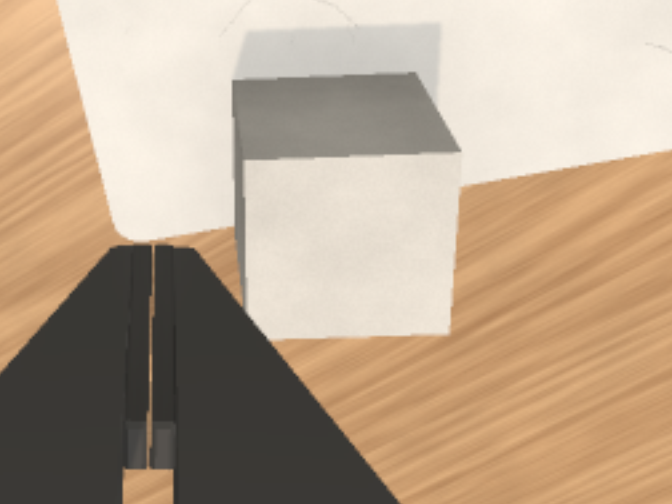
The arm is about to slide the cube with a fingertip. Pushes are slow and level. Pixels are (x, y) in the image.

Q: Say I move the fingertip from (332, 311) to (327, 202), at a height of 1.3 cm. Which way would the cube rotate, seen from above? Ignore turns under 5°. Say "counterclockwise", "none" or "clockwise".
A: none
